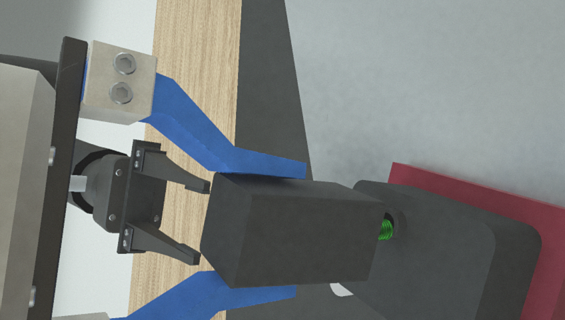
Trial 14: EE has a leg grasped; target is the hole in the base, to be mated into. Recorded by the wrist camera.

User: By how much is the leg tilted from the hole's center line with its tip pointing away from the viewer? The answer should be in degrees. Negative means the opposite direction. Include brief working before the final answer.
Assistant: If it were straight, the leg would be seen about 40° from end-on
It's seen about 40° from end-on
Its back end leans 40 - 40 = 0°
Final answer: 0
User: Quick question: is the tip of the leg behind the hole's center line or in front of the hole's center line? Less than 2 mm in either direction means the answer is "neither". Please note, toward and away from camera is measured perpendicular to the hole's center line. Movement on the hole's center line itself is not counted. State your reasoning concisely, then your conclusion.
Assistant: Tip at (385, 229), hole at (385, 223)
Gap along the axis ≈ 0.5 mm
Pushed straight in, it lands at (385, 229)
Its miss has a component of 0.5 px toward the viewer
Scale that way ≈ 1.69 px/mm
Offset = 0.5 / 1.69 = 0.3 mm
Final answer: neither
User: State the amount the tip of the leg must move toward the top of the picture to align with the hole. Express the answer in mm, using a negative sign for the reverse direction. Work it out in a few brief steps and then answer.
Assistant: Tip at (385, 229), hole at (385, 223)
Gap along the axis ≈ 0.5 mm
Pushed straight in, it lands at (385, 229)
Its miss has a component of 6.1 px toward the bottom of the picture
Scale that way ≈ 2.18 px/mm
Offset = 6.1 / 2.18 = 2.8 mm
Final answer: 2.8
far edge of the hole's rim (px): (376, 223)
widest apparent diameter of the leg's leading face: 21 px
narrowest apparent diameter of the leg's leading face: 16 px
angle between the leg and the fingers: 0°
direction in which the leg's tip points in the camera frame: [0.82, 0.12, 0.55]
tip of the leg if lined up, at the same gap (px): (384, 223)
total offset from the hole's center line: 2.8 mm
